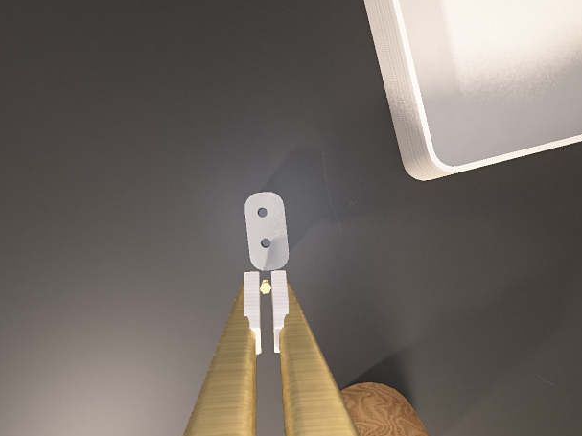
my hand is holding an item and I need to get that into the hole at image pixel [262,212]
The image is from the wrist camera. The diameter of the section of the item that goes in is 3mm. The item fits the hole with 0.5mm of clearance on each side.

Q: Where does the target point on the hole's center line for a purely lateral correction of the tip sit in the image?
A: (262, 212)

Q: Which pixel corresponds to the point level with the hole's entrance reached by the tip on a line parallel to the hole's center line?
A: (265, 282)

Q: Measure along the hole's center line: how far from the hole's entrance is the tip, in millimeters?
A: Hard to tell when looking along the axis: probably 0 to 10 mm. A side view would settle it.

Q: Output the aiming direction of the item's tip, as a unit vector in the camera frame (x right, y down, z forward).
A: [-0.12, -0.06, 0.99]

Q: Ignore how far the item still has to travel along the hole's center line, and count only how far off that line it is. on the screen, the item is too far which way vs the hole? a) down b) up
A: a

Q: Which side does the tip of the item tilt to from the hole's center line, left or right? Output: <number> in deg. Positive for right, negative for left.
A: -2

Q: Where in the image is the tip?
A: (265, 282)
